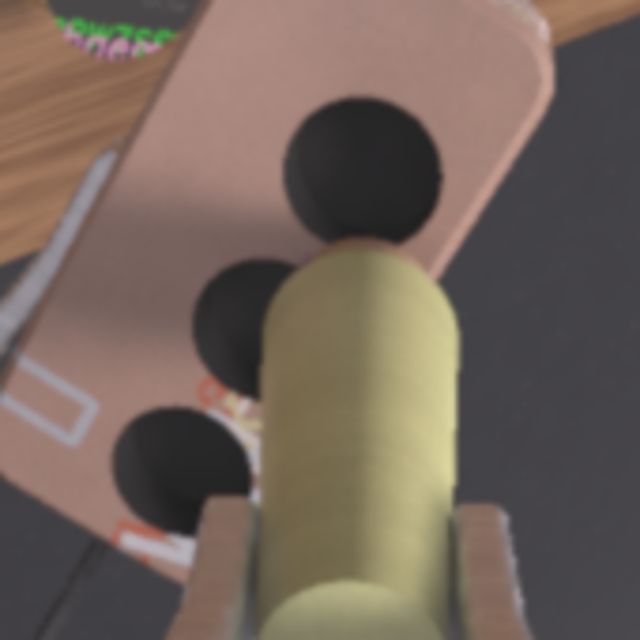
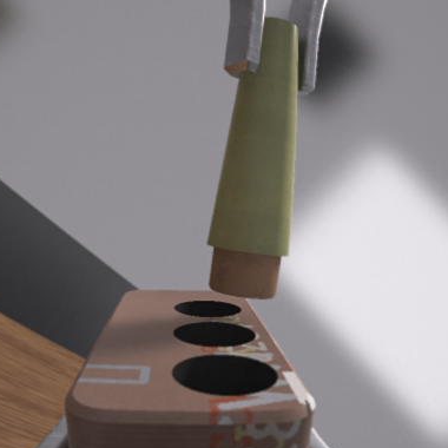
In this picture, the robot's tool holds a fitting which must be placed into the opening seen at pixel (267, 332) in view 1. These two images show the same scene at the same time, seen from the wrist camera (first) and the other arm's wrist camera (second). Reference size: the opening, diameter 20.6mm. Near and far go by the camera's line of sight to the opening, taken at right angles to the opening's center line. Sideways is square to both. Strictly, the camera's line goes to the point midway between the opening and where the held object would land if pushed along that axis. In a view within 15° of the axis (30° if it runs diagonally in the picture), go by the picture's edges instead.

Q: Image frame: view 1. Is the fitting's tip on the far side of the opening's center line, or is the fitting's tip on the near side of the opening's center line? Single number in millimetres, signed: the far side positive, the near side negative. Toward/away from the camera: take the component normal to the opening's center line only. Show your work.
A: View 1: tip at (361, 308), opening at (267, 332)
View 2: tip at (241, 292), opening at (214, 333)
Let g be the gap along the axis, d the offset away from view 1's camera, and s the offset to the right in view 1
s ≈ 9.7 mm
In view 1 it looks -8.1 mm out along the axis: 0.38 g + 0.92 d - 0.06 s = -8.1
In view 2 it looks 11.5 mm out along the axis: 0.95 g - 0.3 d + 0.06 s = 11.5
Solving: g = 7.9 mm, d = -11.4 mm
So: -11.4
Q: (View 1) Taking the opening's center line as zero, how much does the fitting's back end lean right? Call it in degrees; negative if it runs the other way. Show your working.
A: Tip at (361, 308)
50 mm back along its center line: (355, 497)
If it were straight, that would be at (297, 486)
The difference has a component of 58.0 px right
At about 11.13 px/mm, that's 58.0 / 11.13 = 5.2 mm
Its back end leans asin(5.2 / 50) = 6° that way, so its tip points left
So: 6
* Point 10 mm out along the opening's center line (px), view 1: (252, 359)
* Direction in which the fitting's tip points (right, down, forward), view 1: [-0.01, -0.28, 0.96]
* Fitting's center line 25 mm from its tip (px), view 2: (254, 200)
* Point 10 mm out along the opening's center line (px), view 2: (216, 294)
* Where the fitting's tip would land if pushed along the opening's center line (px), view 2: (240, 319)
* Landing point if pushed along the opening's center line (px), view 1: (368, 288)
